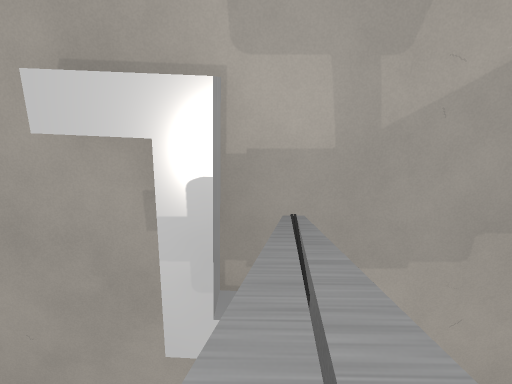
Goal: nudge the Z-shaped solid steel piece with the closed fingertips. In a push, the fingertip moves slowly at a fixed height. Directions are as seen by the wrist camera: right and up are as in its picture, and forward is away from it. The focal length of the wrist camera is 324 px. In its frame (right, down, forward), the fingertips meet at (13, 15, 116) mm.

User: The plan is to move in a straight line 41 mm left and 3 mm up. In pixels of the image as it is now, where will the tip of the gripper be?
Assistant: (176, 226)

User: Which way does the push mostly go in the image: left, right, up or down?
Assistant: left

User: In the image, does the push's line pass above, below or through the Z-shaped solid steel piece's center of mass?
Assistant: Through it

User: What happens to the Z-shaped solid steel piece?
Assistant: It slides along with almost no turn.

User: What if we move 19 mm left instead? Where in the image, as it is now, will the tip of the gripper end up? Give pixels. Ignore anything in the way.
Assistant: (239, 235)
